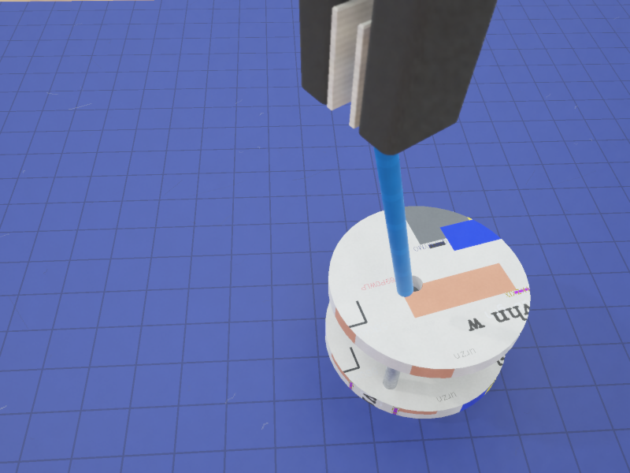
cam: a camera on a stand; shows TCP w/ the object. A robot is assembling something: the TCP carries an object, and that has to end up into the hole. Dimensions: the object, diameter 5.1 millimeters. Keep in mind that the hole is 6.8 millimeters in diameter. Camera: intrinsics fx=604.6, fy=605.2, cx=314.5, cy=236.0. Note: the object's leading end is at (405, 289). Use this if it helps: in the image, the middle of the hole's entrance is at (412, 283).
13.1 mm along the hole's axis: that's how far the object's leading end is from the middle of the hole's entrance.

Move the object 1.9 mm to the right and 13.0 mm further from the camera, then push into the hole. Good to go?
Not yet. Tilt the object's back end 9° to the right and 13° further from the camera, pivoting on its tip. Then make that move, and slide it straight in.
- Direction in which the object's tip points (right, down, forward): [0.18, 0.50, 0.84]
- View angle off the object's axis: 26°
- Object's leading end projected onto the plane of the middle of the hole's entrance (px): (399, 313)
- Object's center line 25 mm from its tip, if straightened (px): (417, 236)
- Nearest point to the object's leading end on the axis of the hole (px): (418, 259)
